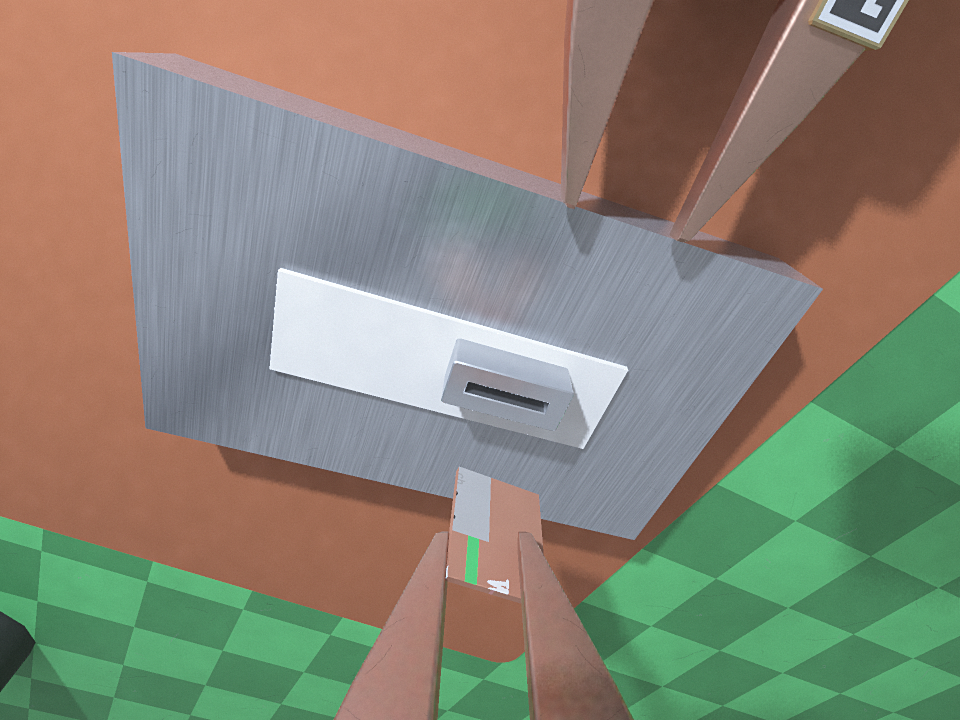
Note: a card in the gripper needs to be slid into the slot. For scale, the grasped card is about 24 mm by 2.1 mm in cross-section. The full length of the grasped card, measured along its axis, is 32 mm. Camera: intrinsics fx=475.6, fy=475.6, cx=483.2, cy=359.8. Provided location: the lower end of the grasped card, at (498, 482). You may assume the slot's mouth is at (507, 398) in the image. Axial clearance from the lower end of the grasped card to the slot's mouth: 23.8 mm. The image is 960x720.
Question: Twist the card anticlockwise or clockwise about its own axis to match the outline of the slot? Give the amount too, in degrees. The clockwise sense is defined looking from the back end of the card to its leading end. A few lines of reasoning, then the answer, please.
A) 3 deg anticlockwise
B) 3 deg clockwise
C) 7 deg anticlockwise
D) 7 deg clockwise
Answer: Across its leading end, its midline runs from (457, 468) to (537, 496)
Matched to the slot, that would run from (455, 472) to (539, 492)
So it's rolled about 7° clockwise
So: C
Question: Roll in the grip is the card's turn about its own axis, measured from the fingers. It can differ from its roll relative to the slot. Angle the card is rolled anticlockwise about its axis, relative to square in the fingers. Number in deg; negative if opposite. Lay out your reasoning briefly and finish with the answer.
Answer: Across its leading end, its midline runs from (457, 468) to (537, 496)
Square in the fingers, that would run from (454, 481) to (542, 483)
So it's rolled about 25° clockwise
So: -25
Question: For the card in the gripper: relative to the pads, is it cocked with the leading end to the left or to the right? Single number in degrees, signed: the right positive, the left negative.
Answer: 2
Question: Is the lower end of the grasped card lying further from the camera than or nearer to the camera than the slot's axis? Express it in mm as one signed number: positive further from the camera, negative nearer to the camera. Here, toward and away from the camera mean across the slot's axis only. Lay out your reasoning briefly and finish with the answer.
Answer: Leading end at (498, 482), slot at (507, 398)
Gap along the axis ≈ 23.8 mm
Pushed straight in, it lands at (497, 426)
Its miss has a component of 27.7 px further from the camera
Scale that way ≈ 2.55 px/mm
Offset = 27.7 / 2.55 = 10.9 mm
So: 10.9
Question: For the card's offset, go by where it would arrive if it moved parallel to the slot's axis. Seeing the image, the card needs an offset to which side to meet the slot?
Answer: The right
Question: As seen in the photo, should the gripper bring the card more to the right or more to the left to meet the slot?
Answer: It should bring it more to the right.
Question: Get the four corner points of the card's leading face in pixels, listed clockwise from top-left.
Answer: (459, 465), (538, 494), (535, 498), (456, 470)
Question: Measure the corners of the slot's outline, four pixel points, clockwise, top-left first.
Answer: (468, 382), (549, 404), (544, 413), (464, 392)
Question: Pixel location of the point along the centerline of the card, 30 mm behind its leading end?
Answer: (496, 585)
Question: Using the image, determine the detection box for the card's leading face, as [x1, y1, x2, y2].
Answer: [456, 465, 538, 498]
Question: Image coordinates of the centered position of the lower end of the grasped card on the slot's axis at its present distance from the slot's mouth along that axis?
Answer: (509, 452)
